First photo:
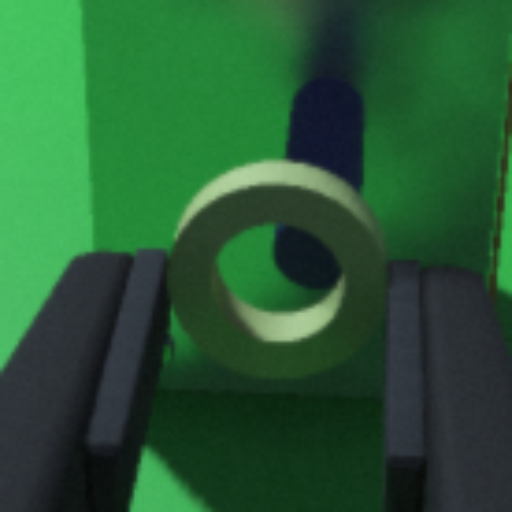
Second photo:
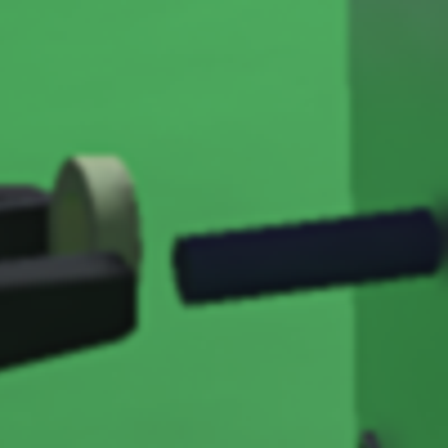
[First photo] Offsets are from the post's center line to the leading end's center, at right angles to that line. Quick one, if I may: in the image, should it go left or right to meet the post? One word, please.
right

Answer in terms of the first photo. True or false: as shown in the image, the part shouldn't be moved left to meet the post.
True

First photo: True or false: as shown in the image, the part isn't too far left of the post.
False

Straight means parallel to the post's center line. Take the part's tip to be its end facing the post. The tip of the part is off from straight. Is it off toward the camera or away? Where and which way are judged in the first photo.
away

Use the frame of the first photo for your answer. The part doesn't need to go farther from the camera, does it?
Yes, it does.

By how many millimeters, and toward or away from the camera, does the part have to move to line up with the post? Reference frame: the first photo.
2.6 mm away from the camera.
